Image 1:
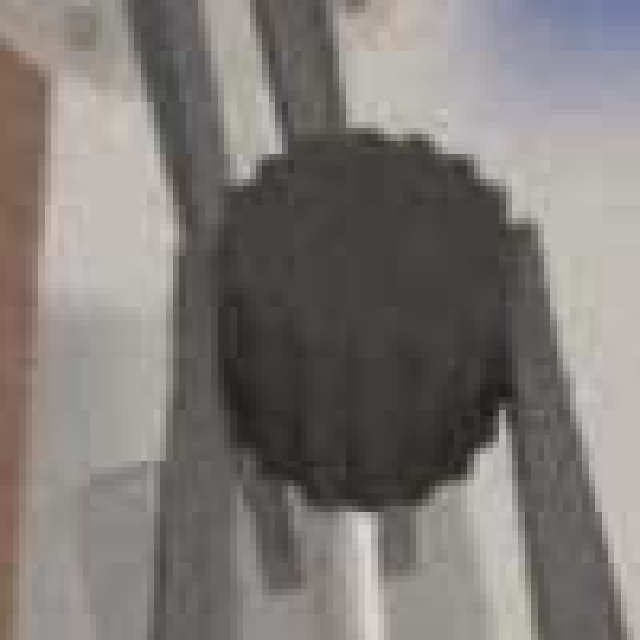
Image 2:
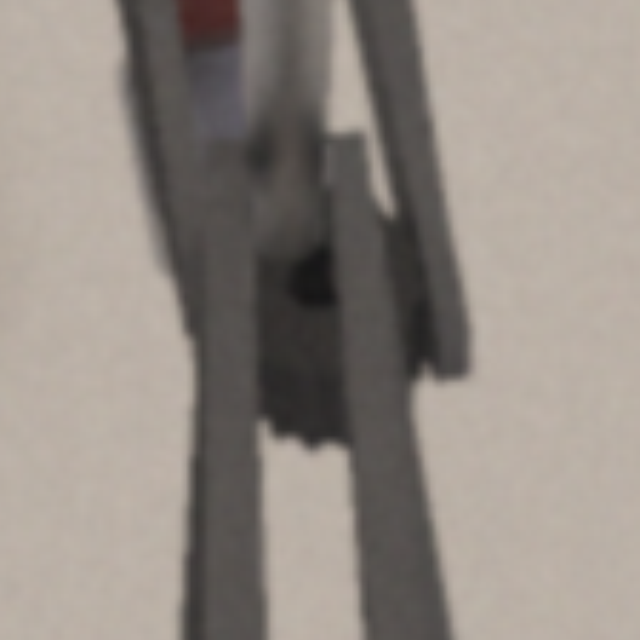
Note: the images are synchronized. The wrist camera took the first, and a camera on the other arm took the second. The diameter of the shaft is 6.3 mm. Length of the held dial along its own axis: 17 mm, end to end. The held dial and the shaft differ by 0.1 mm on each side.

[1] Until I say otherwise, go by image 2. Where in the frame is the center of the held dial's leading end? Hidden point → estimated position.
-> [318, 276]

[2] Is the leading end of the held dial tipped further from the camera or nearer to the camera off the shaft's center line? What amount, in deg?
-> further, 7°

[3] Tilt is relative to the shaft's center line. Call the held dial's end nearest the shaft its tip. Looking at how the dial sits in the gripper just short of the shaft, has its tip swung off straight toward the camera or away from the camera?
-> Its tip has swung 7° away from the camera.

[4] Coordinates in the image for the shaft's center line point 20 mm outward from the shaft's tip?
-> [284, 311]

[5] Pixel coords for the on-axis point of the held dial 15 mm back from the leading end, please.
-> [327, 351]

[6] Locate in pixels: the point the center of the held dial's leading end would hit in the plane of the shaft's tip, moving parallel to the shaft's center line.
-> [320, 247]

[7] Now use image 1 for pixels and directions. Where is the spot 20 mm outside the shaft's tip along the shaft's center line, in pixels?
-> [316, 323]

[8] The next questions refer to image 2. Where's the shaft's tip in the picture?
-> [285, 229]

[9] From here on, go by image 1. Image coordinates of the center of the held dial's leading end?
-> [364, 399]

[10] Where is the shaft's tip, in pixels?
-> [331, 475]

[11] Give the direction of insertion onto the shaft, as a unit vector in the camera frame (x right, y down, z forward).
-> [0.03, 0.57, 0.82]

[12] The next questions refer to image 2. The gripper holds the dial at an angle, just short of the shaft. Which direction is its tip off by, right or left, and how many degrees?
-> Left, 5 degrees

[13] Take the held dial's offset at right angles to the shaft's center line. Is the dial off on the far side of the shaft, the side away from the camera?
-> No

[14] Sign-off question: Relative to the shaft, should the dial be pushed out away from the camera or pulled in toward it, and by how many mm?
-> Out away from the camera, 1.5 mm

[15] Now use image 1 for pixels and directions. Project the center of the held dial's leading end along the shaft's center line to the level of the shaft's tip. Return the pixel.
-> [367, 446]

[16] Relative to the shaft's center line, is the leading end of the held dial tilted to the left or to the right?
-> left

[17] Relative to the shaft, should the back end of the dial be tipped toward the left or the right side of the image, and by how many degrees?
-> Toward the left side, 3 degrees
